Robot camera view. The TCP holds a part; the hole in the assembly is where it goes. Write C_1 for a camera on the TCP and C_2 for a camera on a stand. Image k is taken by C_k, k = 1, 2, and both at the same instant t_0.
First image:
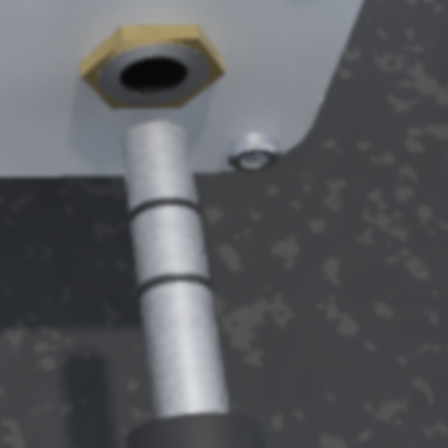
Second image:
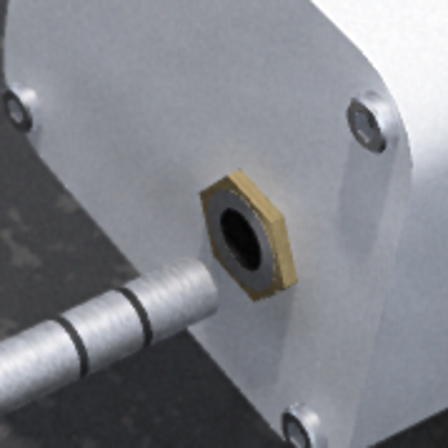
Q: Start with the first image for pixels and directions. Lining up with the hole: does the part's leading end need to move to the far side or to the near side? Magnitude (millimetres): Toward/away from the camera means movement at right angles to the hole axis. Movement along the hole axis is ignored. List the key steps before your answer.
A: The first image: leading end at [152, 130], hole at [153, 75]
The second image: leading end at [206, 282], hole at [241, 239]
Let g be the gap along the axis, d the offset away from the first image's camera, and s the offset to the right in the first image
s ≈ -0.7 mm
In the first image it looks 5.3 mm out along the axis: 0.84 g + 0.54 d = 5.3
In the second image it looks 2.4 mm across the axis (down is positive): 0.68 d + 0.73 s = 2.4
Solving: g = 3.6 mm, d = 4.3 mm
=> Near side, 4.3 mm
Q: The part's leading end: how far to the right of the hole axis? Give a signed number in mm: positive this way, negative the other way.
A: -0.7
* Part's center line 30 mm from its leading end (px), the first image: [194, 435]
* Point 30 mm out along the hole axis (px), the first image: [193, 375]
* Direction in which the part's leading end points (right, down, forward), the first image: [-0.02, -0.81, 0.58]
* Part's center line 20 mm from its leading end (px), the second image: [40, 360]
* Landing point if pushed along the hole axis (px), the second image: [236, 268]
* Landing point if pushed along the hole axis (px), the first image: [148, 99]
